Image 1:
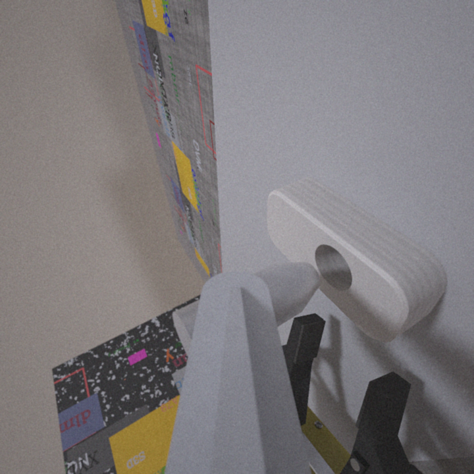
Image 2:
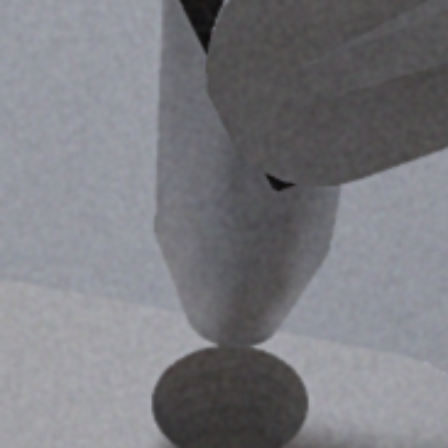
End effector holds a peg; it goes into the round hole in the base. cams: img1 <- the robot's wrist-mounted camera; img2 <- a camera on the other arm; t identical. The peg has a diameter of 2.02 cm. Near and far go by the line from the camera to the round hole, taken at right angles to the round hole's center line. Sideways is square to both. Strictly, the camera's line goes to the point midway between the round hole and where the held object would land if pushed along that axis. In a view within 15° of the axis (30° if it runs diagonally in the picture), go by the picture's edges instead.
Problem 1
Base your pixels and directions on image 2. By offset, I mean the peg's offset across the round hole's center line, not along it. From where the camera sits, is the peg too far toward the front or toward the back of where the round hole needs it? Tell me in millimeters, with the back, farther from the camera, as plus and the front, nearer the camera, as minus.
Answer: +3 mm
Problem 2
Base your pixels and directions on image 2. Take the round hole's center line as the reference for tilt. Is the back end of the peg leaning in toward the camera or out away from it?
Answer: away
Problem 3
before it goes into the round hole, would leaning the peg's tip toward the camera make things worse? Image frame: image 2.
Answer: yes
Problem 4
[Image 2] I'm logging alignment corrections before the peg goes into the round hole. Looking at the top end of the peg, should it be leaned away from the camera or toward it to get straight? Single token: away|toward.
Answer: toward
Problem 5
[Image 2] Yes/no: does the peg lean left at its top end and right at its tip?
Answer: no
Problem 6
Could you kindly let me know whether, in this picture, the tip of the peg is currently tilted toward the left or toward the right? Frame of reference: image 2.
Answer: The tip is tilted toward the left.
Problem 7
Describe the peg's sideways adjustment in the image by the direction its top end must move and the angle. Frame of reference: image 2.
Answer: Left, 5°
